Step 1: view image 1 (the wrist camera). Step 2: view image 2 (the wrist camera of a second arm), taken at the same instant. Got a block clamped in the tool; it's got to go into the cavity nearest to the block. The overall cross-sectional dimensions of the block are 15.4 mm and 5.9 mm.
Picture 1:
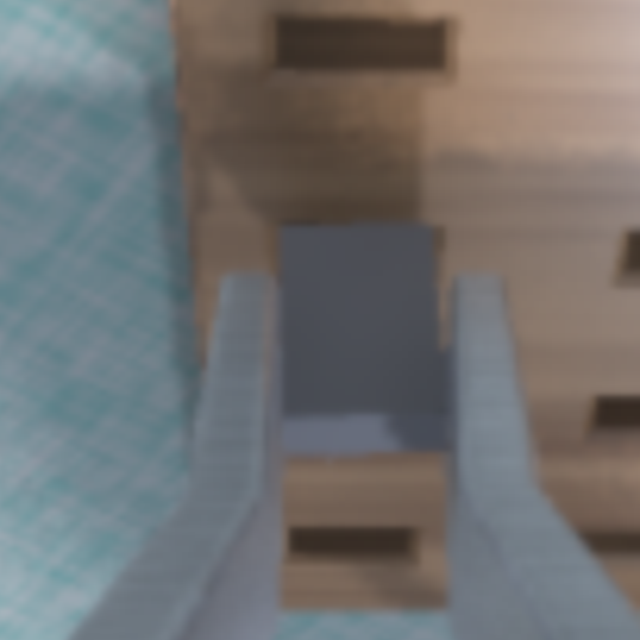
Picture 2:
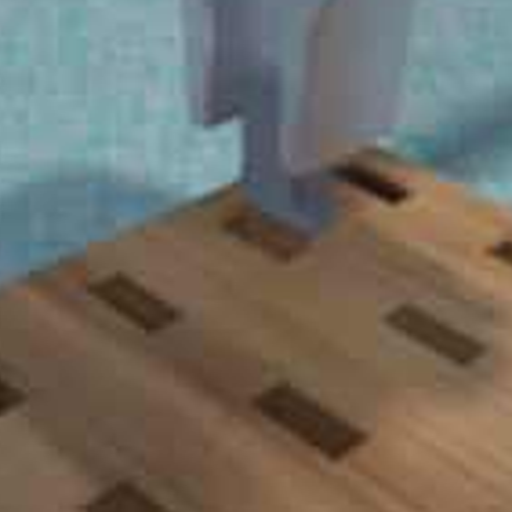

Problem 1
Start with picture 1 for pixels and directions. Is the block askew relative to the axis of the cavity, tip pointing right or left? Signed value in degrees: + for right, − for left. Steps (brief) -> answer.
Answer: Tip at (355, 243)
20 mm back along its center line: (363, 395)
If it were straight, that would be at (354, 393)
The difference has a component of 9.6 px right
At about 10.54 px/mm, that's 9.6 / 10.54 = 0.9 mm
Its back end leans asin(0.9 / 20) = 3° that way, so its tip points left
Answer: -3
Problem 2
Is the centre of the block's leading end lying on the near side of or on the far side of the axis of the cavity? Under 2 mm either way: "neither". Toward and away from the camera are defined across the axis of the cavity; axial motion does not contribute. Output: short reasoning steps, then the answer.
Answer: Picture 1: tip at (355, 243), cavity at (355, 254)
Picture 2: tip at (282, 210), cavity at (264, 232)
Let g be the gap along the axis, d the offset away from picture 1's camera, and s the offset to the right in picture 1
s ≈ -0.1 mm
In picture 1 it looks -1.2 mm out along the axis: 0.72 g + 0.7 d = -1.2
In picture 2 it looks 3.8 mm out along the axis: 0.85 g - 0.37 d - 0.37 s = 3.8
Solving: g = 2.5 mm, d = -4.3 mm
Answer: Near side
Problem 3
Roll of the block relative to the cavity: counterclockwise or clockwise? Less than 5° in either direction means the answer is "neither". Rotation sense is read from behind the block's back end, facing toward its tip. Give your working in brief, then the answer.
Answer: Across its tip, its midline runs from (280, 246) to (429, 241)
Matched to the cavity, that would run from (280, 245) to (429, 242)
So it's rolled about 1° counterclockwise
Answer: neither
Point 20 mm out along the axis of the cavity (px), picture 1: (355, 401)
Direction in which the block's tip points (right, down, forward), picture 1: [-0.05, -0.78, 0.62]
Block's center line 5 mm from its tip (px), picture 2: (284, 185)
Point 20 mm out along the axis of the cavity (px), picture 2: (267, 126)
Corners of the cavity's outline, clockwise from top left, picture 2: (217, 220), (246, 207), (312, 243), (284, 258)
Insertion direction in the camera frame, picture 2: [-0.07, 0.88, 0.47]
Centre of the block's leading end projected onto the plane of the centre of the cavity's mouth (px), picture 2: (282, 222)
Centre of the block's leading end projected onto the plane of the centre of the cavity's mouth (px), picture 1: (355, 225)
